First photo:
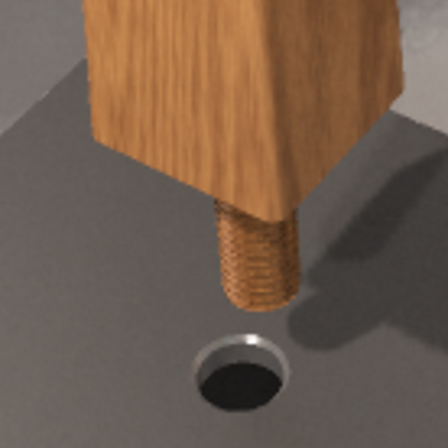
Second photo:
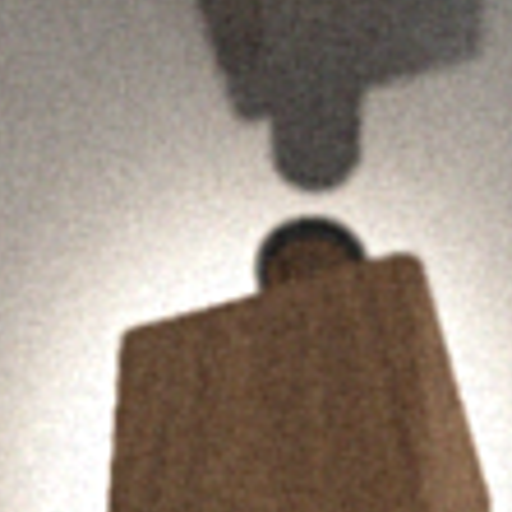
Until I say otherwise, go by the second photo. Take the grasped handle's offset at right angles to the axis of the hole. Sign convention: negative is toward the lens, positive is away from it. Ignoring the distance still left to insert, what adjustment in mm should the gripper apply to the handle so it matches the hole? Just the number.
4
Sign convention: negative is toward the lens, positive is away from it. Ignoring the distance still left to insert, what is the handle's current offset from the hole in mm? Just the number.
-4
